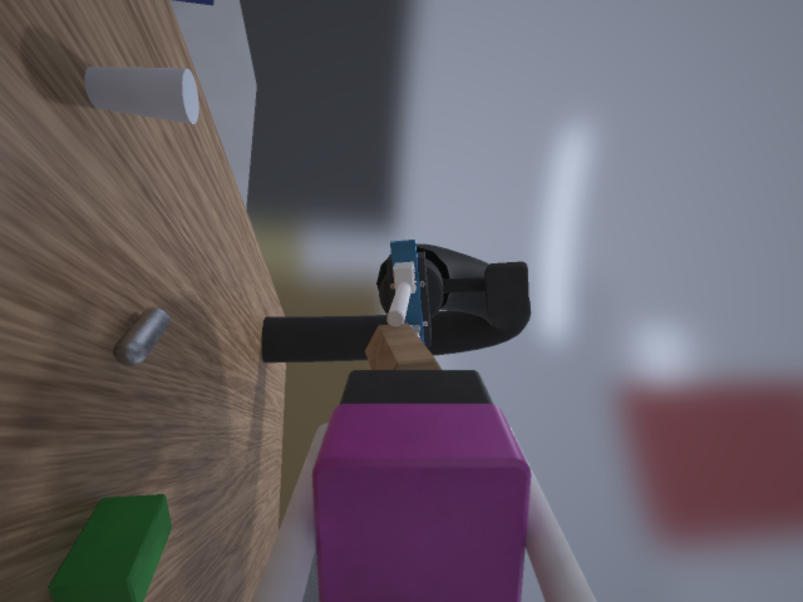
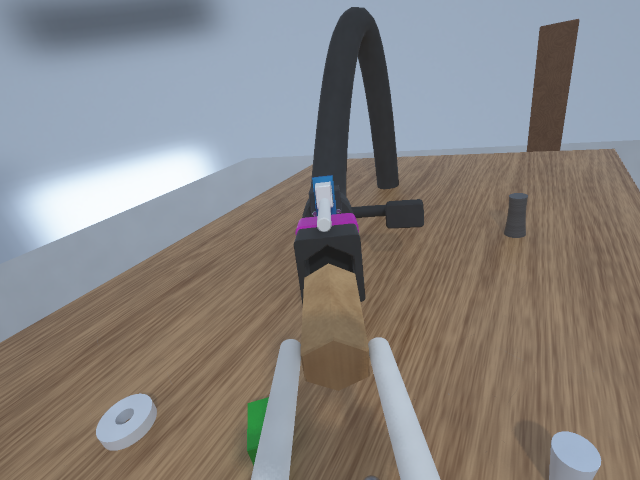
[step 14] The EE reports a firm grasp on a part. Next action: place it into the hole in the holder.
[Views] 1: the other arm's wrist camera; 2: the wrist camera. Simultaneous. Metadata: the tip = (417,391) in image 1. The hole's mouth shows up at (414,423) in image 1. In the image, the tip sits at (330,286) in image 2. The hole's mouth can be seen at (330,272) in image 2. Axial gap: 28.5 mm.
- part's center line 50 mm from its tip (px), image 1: (396,353)
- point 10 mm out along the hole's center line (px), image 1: (413,410)
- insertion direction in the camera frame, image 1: [0.00, 0.23, -0.97]
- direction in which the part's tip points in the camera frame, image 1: [0.20, 0.23, -0.95]
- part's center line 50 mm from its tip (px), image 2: (334,350)
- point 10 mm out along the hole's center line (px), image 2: (330,278)
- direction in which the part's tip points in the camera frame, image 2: [-0.01, -0.48, 0.88]
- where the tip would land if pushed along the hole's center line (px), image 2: (330,268)
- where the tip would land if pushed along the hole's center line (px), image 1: (419,422)
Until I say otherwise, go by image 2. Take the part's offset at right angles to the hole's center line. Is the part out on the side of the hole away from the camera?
No
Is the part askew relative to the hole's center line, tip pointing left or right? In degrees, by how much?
left, 1°
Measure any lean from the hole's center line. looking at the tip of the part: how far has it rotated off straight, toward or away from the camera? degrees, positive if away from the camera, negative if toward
-12°
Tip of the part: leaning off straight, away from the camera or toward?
Toward
